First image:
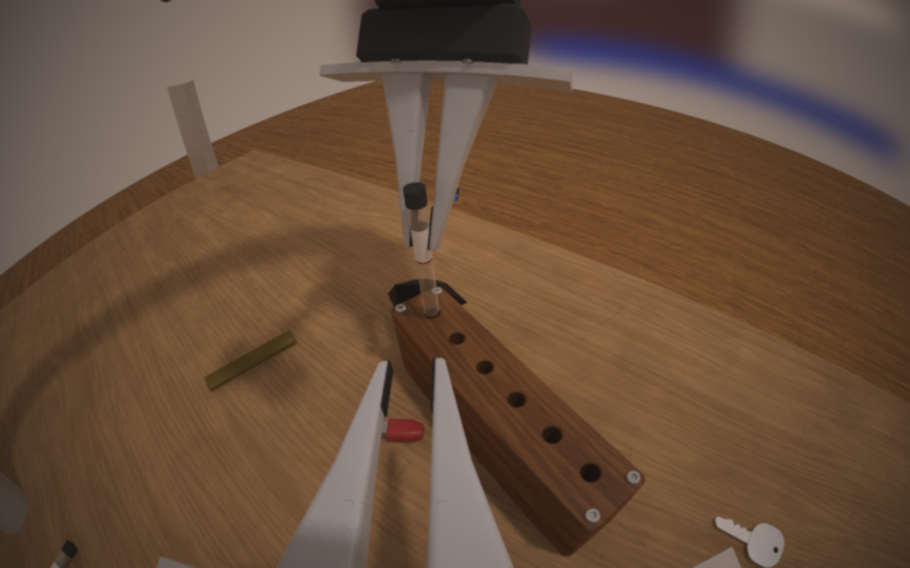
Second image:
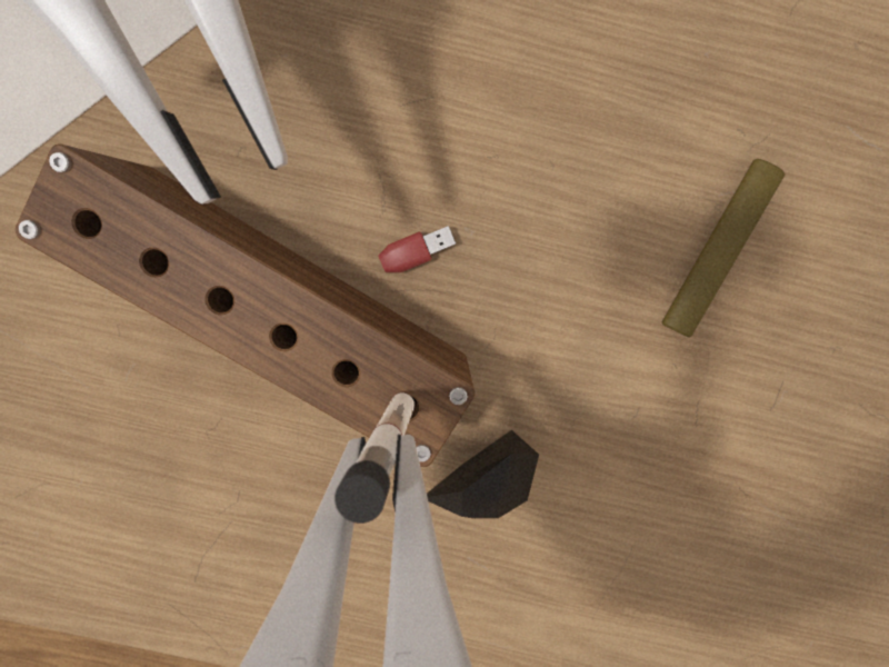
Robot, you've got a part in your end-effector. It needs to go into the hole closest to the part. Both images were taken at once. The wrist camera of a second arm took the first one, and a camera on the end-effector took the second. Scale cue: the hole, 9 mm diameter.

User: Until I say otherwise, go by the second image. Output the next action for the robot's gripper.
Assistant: Tilt the part's rear end 3° right and 4° away from the camera, pivoting on its tip. Move the part 2 mm right and 2 mm away from the camera. Then push it straight in.
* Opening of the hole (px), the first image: (432, 312)
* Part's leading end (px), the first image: (431, 311)
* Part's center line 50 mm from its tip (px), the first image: (421, 243)
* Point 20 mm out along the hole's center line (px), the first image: (428, 286)
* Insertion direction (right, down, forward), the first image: [0.06, 0.77, 0.64]
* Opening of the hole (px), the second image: (406, 408)
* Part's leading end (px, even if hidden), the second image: (402, 404)
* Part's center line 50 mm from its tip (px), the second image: (382, 448)
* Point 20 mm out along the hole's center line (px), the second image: (403, 427)
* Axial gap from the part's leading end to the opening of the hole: 3 mm
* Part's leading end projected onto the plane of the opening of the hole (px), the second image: (403, 401)
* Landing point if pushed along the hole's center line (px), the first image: (432, 315)
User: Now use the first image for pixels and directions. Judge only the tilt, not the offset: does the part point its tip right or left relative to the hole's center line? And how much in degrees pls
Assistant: Right, 1°
